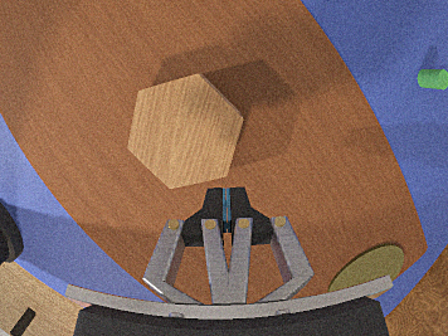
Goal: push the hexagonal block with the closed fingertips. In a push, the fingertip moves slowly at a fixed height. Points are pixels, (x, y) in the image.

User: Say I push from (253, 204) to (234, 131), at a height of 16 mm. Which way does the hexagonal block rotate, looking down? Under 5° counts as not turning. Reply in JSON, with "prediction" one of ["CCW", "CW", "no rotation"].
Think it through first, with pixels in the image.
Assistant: In the image, it goes mostly up.
The center of mass is at (185, 130).
The push's line passes right of the center of mass.
Pushing up, right of the center of mass, turns it counterclockwise.
Answer: {"prediction": "CCW"}
